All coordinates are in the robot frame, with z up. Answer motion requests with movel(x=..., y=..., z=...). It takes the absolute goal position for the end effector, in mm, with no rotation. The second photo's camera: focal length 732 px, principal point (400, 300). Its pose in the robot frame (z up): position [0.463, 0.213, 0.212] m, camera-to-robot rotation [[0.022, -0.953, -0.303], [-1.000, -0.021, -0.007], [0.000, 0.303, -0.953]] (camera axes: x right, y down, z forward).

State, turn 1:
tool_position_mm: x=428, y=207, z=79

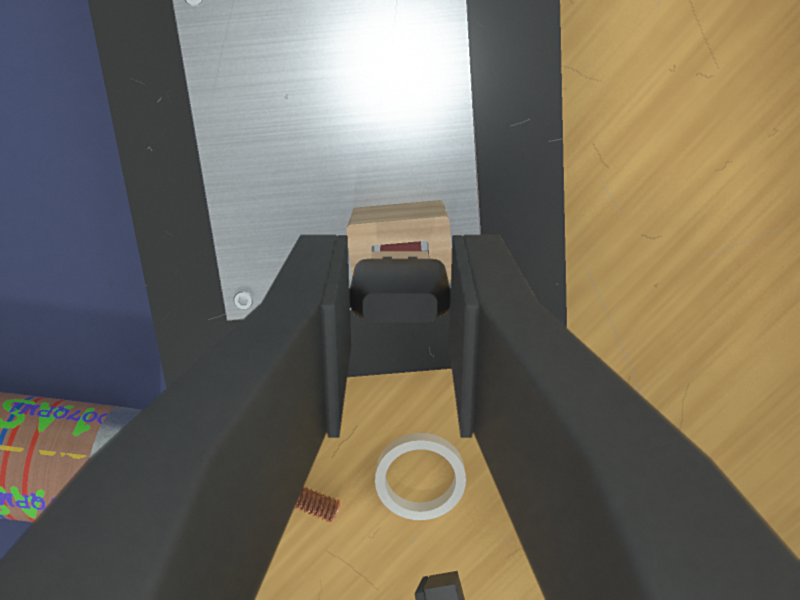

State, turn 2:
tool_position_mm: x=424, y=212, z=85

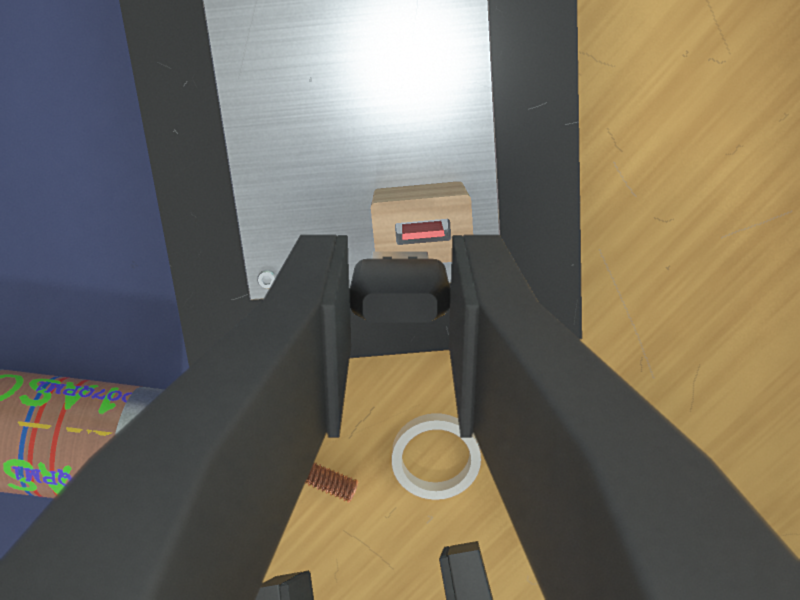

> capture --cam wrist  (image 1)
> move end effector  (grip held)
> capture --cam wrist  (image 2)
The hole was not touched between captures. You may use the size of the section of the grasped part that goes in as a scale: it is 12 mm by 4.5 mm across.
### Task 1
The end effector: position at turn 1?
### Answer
x=428, y=207, z=79
